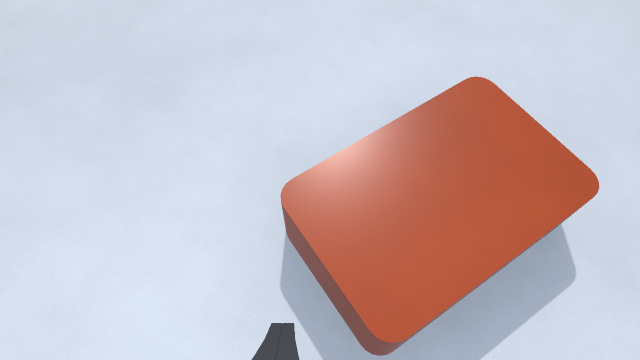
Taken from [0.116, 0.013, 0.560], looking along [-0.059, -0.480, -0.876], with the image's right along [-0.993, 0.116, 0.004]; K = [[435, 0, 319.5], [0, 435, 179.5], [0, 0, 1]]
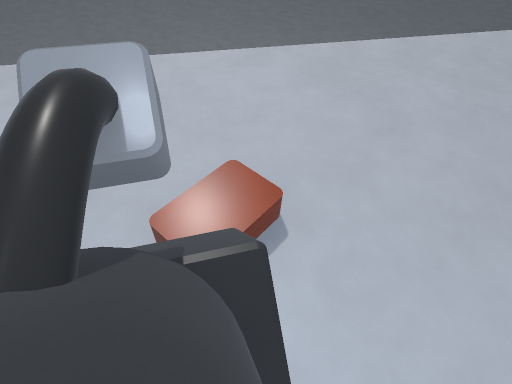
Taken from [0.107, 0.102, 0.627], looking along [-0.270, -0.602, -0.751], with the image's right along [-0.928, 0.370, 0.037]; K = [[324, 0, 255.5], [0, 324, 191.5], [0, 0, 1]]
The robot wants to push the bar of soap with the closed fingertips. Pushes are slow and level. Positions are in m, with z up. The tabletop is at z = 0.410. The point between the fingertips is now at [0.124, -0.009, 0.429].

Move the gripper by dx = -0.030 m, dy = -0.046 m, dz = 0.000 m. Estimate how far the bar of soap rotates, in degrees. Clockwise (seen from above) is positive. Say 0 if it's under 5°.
22

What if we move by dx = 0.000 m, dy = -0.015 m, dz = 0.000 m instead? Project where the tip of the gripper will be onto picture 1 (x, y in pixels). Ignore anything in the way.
[279, 286]
